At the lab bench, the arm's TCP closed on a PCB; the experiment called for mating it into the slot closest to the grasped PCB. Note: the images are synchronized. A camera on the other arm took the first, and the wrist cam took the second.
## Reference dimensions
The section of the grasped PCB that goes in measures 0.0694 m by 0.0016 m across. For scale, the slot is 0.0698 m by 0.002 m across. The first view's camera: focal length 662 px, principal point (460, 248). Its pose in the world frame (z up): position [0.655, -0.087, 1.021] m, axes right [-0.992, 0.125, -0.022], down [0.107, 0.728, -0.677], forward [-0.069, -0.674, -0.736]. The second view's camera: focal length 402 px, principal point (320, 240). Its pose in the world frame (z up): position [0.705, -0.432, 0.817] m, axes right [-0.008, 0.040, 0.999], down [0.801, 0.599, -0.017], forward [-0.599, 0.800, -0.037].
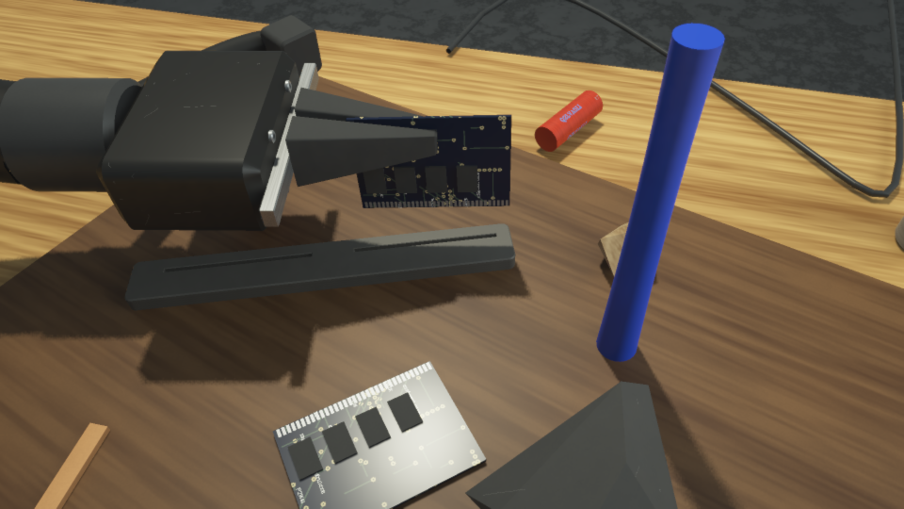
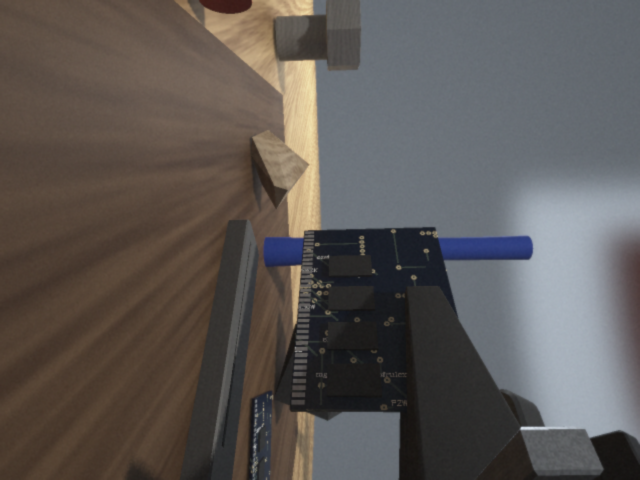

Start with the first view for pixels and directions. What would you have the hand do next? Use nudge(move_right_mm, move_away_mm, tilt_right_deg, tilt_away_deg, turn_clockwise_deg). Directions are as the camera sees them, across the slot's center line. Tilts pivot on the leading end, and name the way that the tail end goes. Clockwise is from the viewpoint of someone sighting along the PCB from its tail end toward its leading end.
nudge(-6.3, -4.2, 1, -2, -8)
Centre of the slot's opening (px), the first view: (425, 242)
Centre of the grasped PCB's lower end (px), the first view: (436, 206)
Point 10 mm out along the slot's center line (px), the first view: (424, 228)
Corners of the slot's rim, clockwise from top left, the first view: (356, 248), (493, 233), (494, 236), (356, 251)
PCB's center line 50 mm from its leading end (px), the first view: (428, 117)
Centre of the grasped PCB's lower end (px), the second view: (298, 304)
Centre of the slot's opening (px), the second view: (239, 328)
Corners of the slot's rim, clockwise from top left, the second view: (250, 244), (251, 247), (224, 442), (222, 441)
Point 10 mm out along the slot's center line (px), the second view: (269, 328)
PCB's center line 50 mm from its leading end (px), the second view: (452, 302)
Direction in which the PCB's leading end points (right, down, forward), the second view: [-1.00, 0.02, 0.07]
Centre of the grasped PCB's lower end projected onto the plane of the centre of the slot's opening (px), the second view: (239, 305)
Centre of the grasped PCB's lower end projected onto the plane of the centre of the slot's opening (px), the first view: (438, 235)
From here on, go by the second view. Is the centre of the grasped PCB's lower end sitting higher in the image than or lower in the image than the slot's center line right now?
Higher
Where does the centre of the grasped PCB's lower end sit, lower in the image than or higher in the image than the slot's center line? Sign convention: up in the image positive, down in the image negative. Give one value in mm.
7.6
